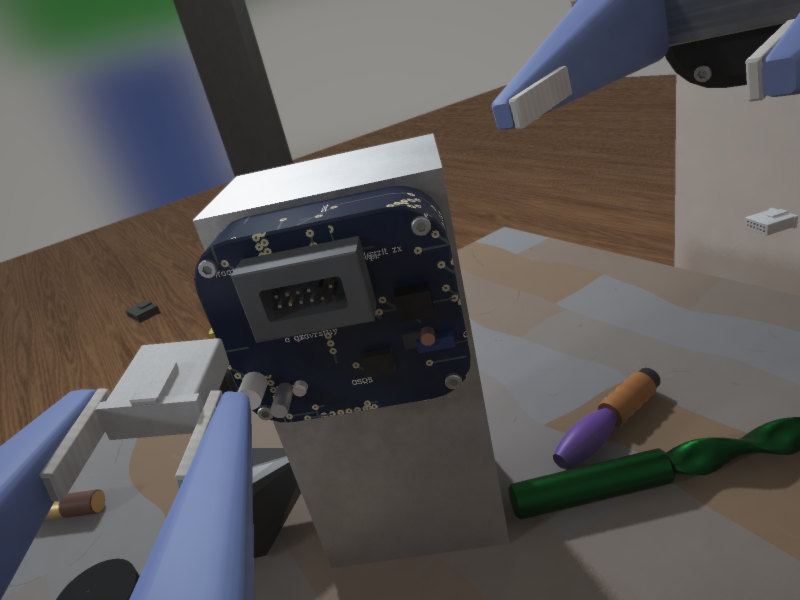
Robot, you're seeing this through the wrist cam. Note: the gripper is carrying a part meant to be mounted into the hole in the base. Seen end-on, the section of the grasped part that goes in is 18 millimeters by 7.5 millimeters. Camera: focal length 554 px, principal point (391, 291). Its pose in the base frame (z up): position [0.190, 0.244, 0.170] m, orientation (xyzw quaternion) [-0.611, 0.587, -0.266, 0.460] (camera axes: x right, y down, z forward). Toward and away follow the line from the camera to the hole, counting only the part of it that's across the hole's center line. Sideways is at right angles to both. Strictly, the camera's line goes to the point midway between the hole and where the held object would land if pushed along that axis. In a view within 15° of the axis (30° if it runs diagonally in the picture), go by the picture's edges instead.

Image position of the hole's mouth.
(303, 299)
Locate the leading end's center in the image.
(186, 354)
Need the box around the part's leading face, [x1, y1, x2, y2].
[140, 337, 230, 371]
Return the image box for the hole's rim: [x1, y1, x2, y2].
[257, 275, 349, 322]
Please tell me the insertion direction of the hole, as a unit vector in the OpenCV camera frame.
[0.01, -0.45, 0.89]
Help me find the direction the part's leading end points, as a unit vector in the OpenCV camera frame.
[0.00, -0.51, 0.86]
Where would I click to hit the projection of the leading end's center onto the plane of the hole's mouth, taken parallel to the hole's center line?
(194, 342)
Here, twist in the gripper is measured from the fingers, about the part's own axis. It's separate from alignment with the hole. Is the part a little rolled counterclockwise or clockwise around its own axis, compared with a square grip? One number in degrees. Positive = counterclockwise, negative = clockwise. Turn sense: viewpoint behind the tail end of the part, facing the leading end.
+7
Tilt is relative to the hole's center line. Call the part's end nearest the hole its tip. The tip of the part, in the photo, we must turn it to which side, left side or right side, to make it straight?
right
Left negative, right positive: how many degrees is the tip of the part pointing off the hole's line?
-3°
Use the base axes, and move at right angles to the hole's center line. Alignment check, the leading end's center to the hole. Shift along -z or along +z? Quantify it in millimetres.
+z, 5.3 mm
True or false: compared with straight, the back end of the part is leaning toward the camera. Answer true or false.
false
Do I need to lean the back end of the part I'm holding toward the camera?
Yes.
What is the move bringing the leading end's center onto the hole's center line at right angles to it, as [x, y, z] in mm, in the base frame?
[4.4, -27.4, 5.3]
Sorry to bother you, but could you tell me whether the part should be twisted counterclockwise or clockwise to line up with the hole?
Counterclockwise
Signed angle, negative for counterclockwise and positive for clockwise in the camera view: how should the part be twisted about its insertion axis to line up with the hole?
-6°
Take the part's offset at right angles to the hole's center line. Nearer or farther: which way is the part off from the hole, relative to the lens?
Farther
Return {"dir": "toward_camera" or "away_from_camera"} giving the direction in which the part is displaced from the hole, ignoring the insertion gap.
{"dir": "away_from_camera"}
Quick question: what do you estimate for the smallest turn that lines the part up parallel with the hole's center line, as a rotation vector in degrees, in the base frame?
[-1, 4, 0]
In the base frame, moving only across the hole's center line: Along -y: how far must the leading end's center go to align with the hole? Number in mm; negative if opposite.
+27.4
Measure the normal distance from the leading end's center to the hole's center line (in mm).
28.3 mm
